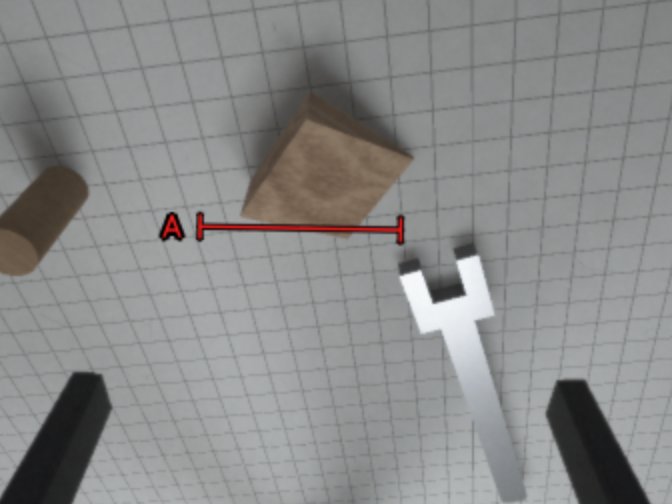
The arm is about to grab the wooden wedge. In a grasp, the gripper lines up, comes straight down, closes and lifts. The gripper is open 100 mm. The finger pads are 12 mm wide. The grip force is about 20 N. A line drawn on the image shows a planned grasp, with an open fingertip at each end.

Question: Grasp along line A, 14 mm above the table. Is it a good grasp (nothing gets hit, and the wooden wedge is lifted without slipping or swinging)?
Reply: No.
